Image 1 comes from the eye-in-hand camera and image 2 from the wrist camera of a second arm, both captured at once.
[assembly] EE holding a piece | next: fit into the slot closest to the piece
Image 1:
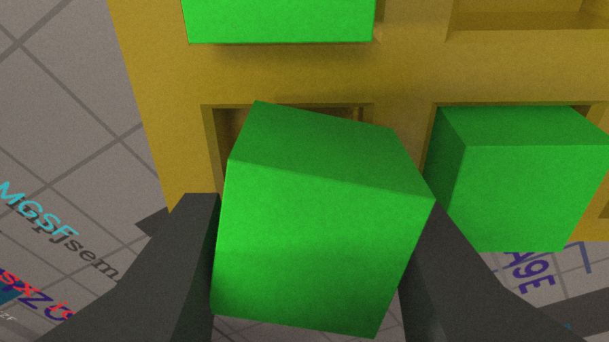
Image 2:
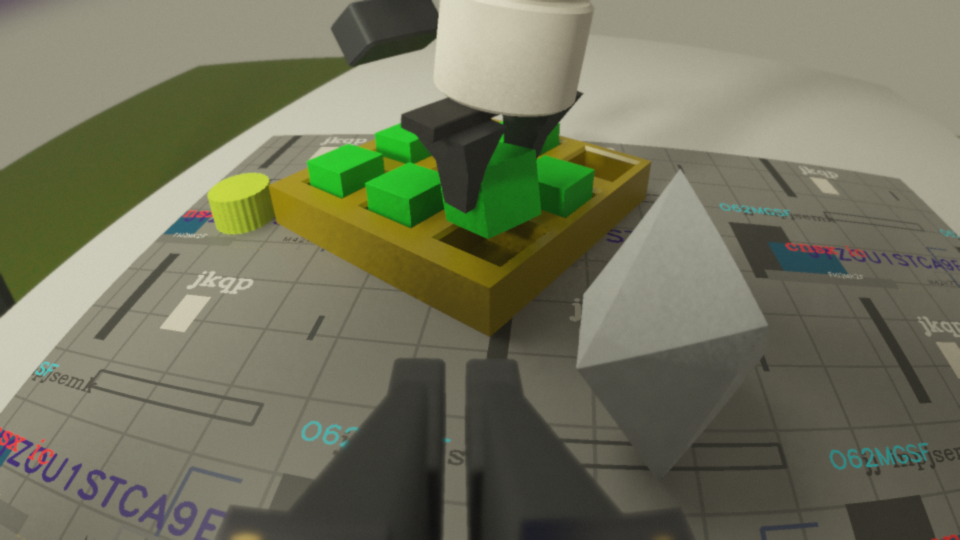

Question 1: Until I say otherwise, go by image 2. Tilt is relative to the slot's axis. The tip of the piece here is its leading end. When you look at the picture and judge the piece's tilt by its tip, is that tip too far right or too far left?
The tip is too far right.
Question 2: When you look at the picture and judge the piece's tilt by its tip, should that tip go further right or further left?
The tip should go further left.
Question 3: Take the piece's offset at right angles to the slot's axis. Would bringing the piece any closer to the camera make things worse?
No
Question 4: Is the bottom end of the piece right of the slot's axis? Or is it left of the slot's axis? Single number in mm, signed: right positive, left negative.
0.6
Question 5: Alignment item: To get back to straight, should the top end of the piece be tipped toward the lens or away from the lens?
The top end should be tipped 5° toward the lens.
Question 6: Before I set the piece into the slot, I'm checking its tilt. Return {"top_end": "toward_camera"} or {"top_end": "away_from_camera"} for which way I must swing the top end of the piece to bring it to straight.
{"top_end": "toward_camera"}
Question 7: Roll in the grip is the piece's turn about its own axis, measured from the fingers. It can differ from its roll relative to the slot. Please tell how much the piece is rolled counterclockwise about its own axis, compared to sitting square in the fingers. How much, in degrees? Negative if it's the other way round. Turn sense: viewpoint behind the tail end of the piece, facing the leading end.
-13
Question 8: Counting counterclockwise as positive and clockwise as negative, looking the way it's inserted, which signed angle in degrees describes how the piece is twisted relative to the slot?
-13°
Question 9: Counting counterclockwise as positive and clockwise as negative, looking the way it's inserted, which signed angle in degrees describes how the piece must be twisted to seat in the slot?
13°
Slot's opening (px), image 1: (289, 174)
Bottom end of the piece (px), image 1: (309, 175)
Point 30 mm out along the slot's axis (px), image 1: (284, 267)
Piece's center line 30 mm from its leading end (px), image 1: (311, 258)
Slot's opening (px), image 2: (492, 233)
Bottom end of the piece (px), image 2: (493, 217)
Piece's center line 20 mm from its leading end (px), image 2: (488, 177)
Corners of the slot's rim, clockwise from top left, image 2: (437, 236), (485, 207), (545, 229), (499, 263)
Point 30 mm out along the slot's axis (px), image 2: (492, 172)
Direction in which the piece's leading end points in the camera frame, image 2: [0.13, 0.86, 0.49]
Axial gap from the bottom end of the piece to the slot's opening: 4.7 mm
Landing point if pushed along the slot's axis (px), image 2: (493, 226)
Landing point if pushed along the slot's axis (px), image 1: (309, 164)
